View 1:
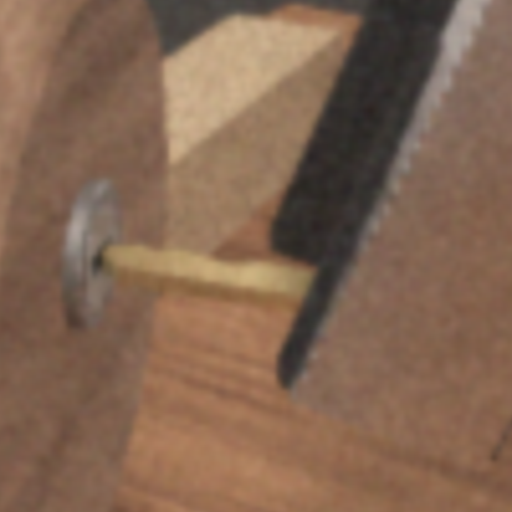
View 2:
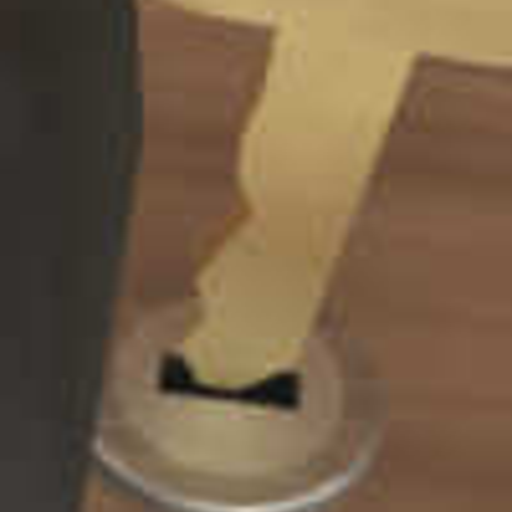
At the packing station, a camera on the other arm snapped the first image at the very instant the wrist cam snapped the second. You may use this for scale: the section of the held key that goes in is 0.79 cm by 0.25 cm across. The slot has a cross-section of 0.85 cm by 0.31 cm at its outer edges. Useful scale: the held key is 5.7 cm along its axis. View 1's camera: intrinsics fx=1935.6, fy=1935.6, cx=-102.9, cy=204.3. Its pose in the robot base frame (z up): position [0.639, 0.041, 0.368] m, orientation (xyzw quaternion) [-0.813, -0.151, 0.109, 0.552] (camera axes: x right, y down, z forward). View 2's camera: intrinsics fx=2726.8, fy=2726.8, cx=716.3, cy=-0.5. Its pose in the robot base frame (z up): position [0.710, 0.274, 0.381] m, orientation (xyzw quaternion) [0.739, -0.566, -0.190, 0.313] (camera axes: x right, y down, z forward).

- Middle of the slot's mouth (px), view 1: (101, 256)
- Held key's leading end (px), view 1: (104, 259)
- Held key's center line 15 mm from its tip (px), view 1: (221, 278)
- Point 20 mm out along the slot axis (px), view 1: (260, 278)
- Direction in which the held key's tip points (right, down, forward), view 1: [-0.91, -0.14, 0.39]
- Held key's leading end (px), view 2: (220, 370)
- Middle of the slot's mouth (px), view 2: (230, 382)
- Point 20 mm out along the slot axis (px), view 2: (292, 157)
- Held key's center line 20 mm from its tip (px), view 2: (300, 148)
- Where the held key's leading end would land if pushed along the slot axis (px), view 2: (219, 372)
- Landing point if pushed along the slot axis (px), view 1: (102, 259)
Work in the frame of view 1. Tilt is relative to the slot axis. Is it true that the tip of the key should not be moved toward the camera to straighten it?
No
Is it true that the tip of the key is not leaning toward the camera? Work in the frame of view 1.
Yes
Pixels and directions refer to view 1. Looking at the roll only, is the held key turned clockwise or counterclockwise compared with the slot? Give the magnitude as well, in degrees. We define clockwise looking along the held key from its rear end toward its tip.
1 deg counterclockwise
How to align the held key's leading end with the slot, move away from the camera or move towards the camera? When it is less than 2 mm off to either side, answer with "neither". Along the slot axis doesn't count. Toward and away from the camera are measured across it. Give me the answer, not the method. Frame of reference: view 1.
neither
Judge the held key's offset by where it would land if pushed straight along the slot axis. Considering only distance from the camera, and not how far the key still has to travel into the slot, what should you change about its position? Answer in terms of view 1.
Move it closer to the camera
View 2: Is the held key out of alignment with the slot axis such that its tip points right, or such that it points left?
Left
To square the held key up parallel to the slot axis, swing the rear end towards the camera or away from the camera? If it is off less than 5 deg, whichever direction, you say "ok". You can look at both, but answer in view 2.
ok
